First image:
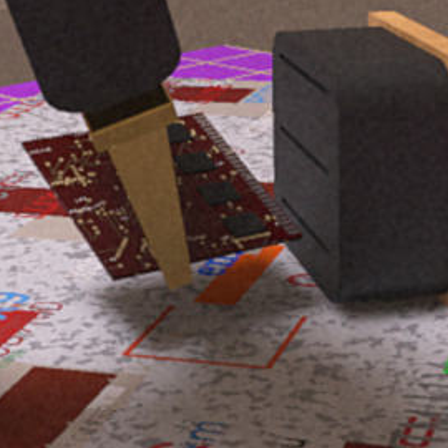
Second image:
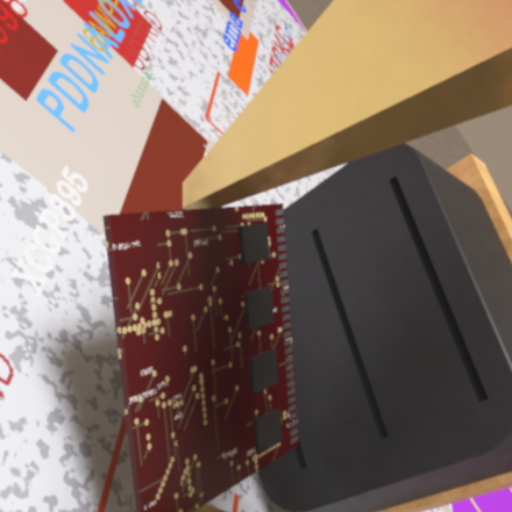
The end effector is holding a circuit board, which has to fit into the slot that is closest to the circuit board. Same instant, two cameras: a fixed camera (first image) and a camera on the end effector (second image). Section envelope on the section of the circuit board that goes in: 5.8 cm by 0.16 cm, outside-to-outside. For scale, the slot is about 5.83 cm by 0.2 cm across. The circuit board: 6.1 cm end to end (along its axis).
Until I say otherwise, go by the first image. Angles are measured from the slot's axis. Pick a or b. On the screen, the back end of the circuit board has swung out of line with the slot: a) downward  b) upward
a
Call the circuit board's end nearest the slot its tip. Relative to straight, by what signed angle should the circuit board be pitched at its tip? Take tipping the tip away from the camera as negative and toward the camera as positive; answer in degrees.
+21°
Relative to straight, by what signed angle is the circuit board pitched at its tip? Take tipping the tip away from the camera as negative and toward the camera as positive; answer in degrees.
-21°
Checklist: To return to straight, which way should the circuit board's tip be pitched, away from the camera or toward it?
The tip should be pitched 21° toward the camera.
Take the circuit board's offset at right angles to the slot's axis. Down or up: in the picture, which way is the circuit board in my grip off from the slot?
down
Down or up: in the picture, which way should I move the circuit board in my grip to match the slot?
up
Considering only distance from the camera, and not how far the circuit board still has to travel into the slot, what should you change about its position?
Move it closer to the camera
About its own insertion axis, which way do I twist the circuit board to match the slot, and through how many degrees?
Counterclockwise, through 27 degrees.
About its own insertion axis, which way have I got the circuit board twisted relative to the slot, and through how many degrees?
Clockwise, through 27 degrees.
